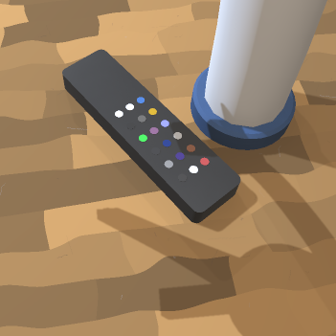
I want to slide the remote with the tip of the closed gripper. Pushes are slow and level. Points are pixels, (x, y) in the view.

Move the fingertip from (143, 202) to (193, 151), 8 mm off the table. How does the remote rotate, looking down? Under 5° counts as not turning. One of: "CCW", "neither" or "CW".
CCW
